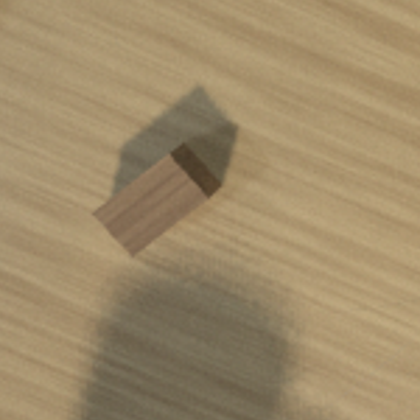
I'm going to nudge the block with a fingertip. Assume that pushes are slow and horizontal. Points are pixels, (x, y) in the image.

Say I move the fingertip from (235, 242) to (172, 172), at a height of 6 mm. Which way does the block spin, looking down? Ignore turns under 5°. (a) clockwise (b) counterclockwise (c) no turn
b
